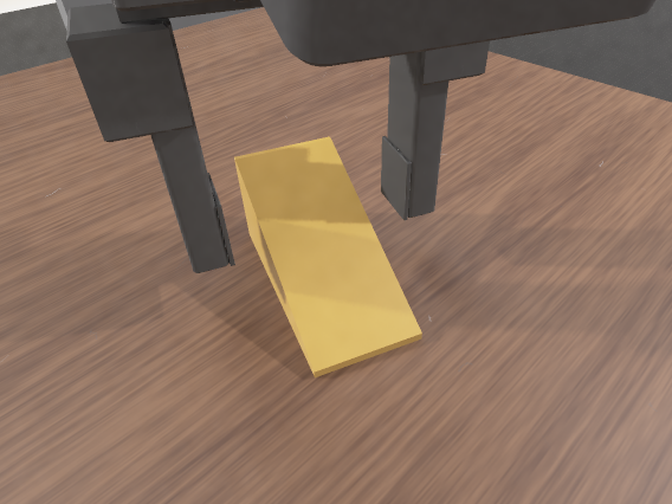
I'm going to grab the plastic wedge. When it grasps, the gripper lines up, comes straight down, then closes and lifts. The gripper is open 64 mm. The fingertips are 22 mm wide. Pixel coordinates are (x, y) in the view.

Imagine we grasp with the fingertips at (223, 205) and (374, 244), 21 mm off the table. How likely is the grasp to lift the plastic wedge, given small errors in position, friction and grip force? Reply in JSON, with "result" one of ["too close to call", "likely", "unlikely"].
{"result": "unlikely"}
